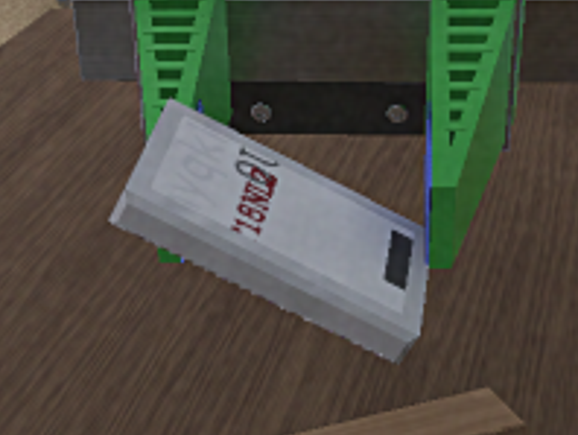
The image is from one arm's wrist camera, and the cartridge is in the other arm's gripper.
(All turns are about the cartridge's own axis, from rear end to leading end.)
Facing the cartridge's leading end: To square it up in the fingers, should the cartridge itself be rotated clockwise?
no
